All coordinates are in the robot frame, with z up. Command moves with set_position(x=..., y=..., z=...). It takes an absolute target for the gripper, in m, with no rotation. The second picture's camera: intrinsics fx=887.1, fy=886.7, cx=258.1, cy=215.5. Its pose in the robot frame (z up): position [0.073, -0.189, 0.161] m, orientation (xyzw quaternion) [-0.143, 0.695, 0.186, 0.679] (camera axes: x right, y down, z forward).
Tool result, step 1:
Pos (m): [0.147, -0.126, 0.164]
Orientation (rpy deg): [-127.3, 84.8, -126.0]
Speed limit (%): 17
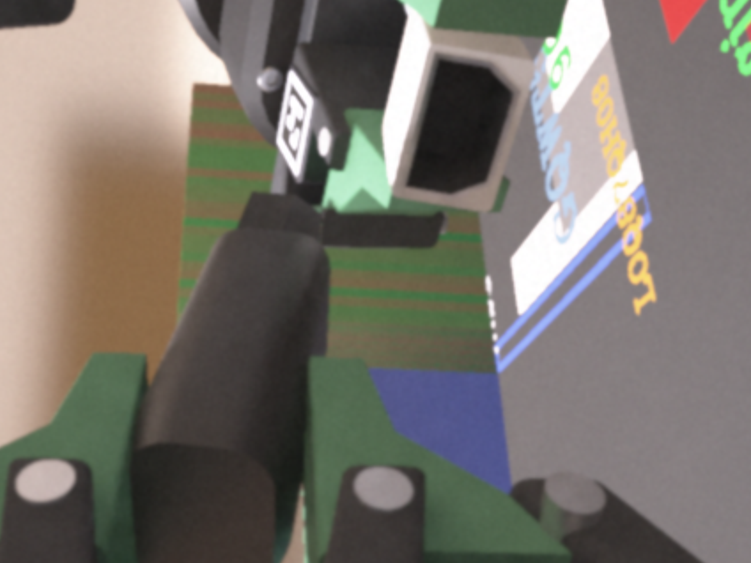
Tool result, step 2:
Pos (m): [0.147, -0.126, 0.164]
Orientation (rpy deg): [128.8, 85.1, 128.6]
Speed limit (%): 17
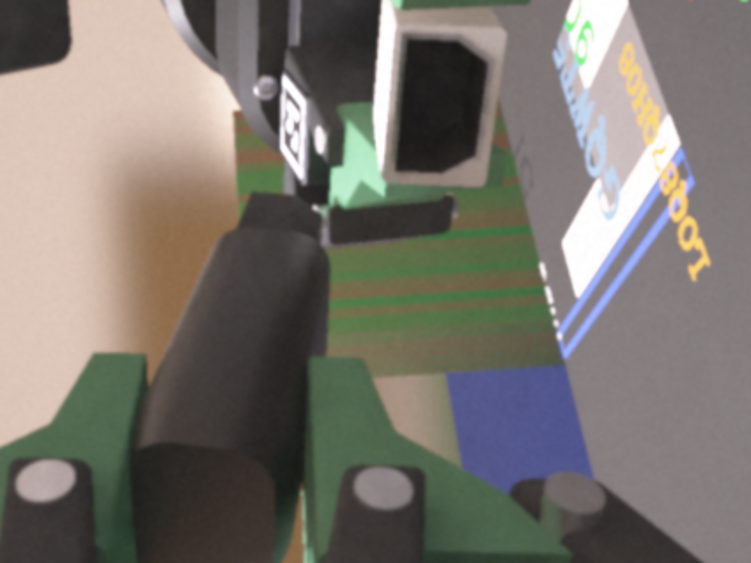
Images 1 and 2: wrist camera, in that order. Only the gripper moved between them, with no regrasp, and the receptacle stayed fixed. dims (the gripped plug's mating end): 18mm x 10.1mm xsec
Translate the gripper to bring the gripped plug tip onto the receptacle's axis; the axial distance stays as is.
set_position(x=0.145, y=-0.146, z=0.143)
